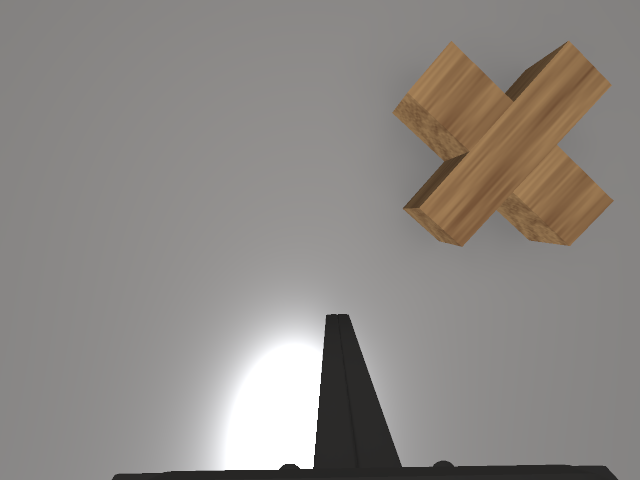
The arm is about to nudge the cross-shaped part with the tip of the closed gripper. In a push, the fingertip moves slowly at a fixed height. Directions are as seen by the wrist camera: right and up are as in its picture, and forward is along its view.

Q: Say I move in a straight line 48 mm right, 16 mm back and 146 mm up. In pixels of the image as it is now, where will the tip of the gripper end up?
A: [434, 35]

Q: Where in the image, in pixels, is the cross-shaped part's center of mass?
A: [495, 153]

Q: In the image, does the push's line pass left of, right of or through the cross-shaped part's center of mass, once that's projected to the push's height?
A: Left of it

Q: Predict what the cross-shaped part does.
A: It slides, and turns clockwise by about 35° (seen from above).
